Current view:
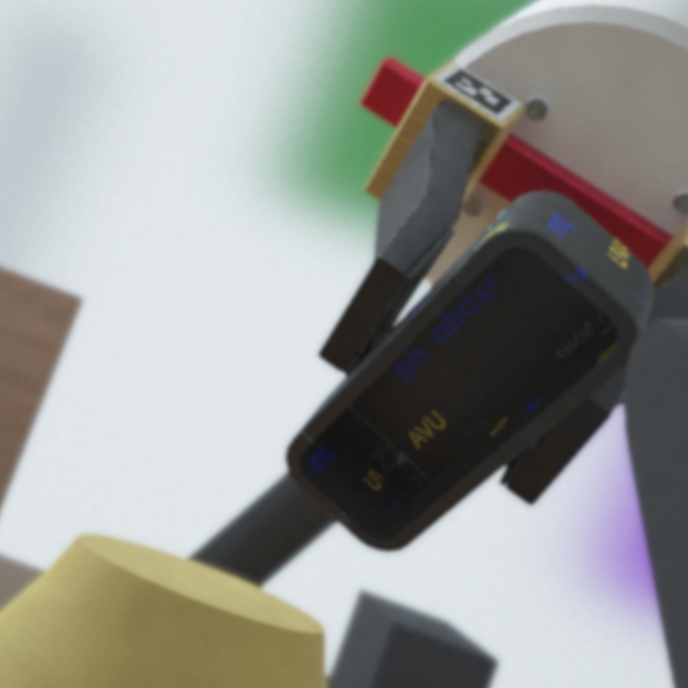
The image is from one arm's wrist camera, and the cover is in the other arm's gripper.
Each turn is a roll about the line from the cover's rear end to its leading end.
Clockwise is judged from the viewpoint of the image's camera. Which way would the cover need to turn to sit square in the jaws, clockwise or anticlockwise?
anticlockwise
